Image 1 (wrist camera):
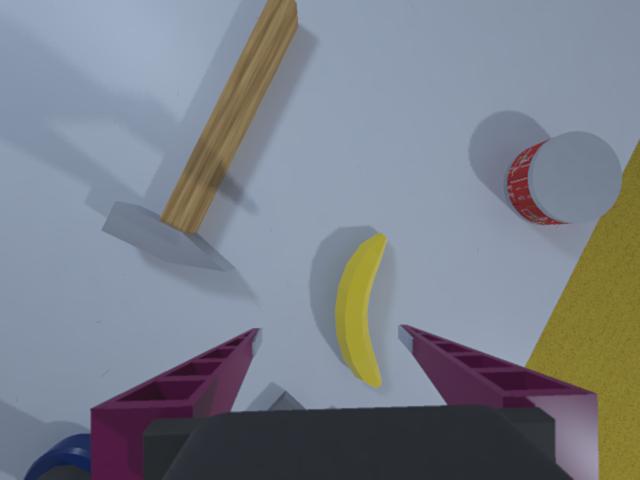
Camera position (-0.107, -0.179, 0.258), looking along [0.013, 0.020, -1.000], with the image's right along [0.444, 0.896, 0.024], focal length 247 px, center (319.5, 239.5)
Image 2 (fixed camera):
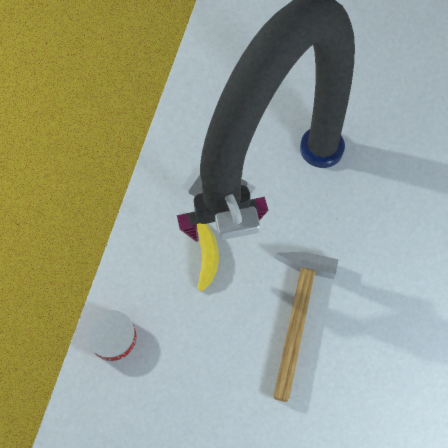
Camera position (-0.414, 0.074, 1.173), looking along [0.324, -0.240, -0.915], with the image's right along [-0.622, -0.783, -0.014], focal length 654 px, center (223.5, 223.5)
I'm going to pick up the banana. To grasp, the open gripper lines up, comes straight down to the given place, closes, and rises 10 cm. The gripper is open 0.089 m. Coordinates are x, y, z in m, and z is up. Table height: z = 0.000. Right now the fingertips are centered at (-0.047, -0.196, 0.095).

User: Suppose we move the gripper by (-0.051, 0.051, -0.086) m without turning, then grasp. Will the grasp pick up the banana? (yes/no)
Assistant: no

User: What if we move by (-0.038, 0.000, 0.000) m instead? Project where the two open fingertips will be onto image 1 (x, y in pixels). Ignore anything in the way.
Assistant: (237, 283) and (372, 280)

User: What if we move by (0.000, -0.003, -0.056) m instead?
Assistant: (273, 311) and (373, 309)

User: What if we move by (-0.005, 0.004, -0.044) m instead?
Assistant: (275, 306) and (381, 304)

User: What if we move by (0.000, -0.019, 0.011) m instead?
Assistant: (230, 355) and (375, 352)

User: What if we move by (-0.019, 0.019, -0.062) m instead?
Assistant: (286, 279) and (383, 277)

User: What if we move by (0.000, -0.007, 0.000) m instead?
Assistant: (253, 339) and (388, 335)

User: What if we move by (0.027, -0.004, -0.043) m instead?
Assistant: (283, 345) and (389, 342)

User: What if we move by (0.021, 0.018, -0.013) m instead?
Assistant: (302, 342) and (426, 339)
